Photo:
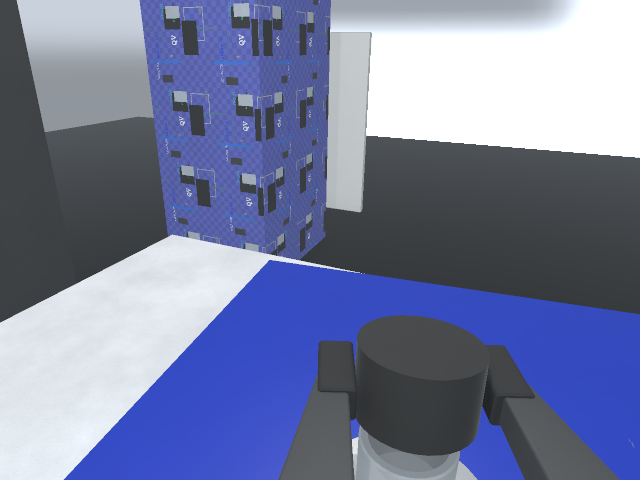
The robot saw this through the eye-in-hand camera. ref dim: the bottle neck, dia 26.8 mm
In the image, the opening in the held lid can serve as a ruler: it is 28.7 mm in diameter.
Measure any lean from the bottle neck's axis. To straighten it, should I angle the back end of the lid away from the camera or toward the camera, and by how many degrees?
Toward the camera, 7 degrees
